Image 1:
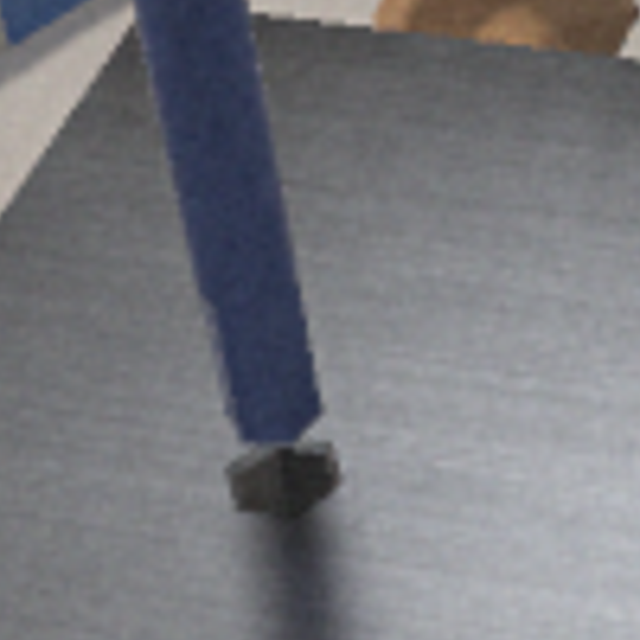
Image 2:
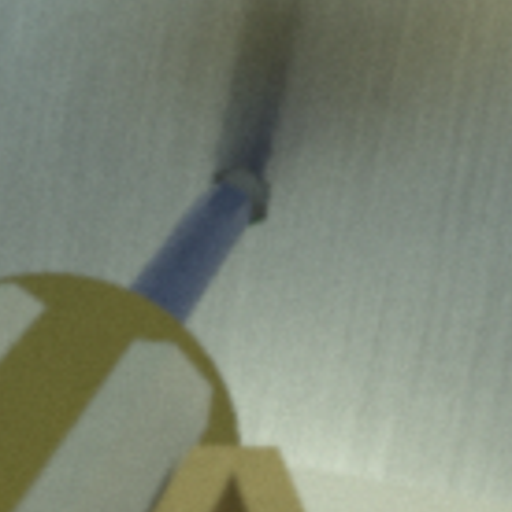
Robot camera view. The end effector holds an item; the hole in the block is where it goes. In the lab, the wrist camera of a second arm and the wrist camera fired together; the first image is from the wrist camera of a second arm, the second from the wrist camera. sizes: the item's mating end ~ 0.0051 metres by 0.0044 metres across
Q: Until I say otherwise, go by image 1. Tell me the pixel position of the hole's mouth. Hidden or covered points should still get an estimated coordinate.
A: (284, 476)
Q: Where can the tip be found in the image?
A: (275, 419)
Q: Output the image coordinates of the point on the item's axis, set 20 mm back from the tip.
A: (213, 113)
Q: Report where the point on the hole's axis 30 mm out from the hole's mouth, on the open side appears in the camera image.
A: (187, 11)
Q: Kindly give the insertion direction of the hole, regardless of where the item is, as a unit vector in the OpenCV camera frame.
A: [0.04, 0.75, 0.66]
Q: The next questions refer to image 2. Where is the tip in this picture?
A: (225, 207)
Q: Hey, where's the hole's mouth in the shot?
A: (237, 198)
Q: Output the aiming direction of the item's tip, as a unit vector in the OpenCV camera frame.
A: [-0.01, -0.17, 0.99]
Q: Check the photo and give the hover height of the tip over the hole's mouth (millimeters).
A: 4 mm
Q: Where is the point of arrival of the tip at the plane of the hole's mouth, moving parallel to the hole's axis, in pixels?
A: (231, 198)
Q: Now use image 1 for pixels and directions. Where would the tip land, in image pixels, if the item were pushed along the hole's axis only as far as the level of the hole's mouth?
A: (285, 468)
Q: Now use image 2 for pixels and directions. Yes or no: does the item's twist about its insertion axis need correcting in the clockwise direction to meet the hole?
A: Yes
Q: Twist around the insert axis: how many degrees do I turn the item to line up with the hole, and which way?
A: 12°, clockwise
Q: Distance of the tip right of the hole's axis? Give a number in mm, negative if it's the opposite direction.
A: -1
